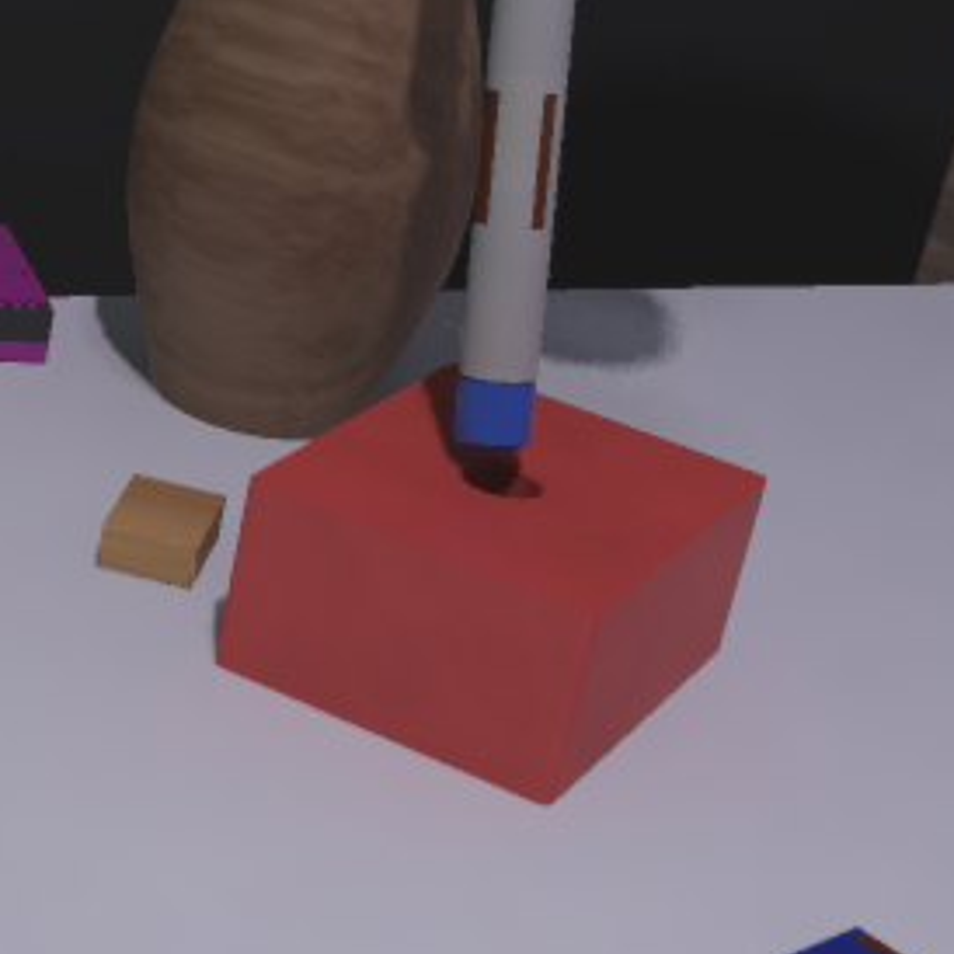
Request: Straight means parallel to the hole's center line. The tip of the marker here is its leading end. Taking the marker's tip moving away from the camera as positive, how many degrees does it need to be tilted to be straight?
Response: 11°

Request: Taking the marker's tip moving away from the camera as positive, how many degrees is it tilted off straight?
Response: -11°

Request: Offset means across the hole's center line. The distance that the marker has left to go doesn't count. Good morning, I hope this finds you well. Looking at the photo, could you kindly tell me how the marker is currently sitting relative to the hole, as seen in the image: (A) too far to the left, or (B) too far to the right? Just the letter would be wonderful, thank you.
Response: A

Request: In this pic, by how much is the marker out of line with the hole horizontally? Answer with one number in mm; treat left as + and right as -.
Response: +4 mm

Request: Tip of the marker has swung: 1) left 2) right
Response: 2

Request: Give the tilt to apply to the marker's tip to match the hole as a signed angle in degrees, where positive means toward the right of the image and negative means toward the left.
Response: -8°
